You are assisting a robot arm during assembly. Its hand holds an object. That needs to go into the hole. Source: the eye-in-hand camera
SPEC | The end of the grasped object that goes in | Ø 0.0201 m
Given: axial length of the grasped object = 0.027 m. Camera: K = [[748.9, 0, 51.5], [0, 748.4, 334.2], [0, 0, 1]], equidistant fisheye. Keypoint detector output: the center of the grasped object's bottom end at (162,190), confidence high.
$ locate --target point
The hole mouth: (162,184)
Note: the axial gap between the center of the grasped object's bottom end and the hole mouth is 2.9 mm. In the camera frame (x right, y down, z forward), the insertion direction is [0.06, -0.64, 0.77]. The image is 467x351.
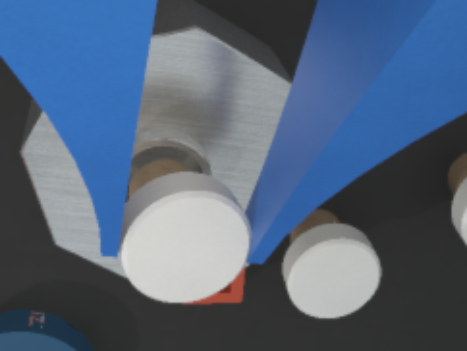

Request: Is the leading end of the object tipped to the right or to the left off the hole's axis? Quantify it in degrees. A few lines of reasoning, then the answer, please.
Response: Leading end at (162,190)
20 mm back along its center line: (181,234)
If it were straight, that would be at (168,234)
The difference has a component of 12.9 px to the right
At about 4.63 px/mm, that's 12.9 / 4.63 = 2.8 mm
Its back end leans asin(2.8 / 20) = 8° that way, so its leading end points to the left
Final answer: left, 8°
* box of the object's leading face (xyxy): [128, 159, 196, 219]
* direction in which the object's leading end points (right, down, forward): [-0.08, -0.64, 0.77]
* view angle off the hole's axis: 29°
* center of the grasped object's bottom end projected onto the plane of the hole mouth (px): (162,184)
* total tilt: 8°
